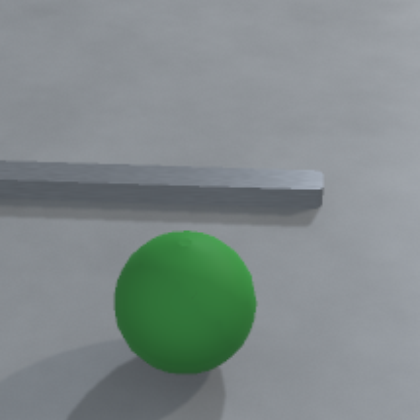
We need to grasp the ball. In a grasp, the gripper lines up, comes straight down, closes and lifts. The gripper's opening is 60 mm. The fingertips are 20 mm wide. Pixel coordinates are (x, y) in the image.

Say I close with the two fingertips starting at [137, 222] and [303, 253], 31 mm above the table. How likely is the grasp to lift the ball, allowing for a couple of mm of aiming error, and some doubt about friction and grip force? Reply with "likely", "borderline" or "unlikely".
unlikely
